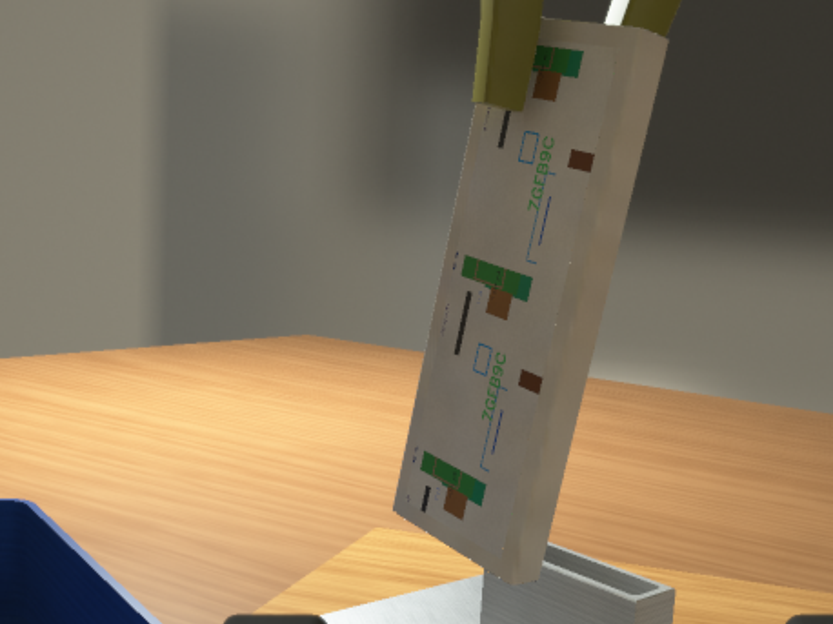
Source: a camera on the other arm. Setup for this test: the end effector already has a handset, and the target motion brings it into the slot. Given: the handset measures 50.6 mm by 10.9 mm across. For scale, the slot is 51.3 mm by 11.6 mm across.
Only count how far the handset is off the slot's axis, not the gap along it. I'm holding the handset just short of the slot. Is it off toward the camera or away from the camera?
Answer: It's off toward the camera.

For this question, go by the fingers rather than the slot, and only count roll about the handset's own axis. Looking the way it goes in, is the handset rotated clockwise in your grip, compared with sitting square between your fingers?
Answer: No

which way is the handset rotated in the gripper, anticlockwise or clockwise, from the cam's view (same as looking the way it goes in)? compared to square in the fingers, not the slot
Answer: anticlockwise

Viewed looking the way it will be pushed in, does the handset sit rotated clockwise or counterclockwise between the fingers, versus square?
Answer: counterclockwise

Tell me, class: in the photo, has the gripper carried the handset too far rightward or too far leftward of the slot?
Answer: It has carried it too far leftward.

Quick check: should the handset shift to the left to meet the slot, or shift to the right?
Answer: It should shift to the right.

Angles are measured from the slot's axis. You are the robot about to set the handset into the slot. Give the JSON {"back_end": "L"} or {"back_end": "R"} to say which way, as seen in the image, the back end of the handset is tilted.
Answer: {"back_end": "R"}

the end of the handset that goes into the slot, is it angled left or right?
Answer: left

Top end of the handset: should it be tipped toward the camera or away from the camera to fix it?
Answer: away

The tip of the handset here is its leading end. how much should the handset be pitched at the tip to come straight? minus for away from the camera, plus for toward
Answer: +3°
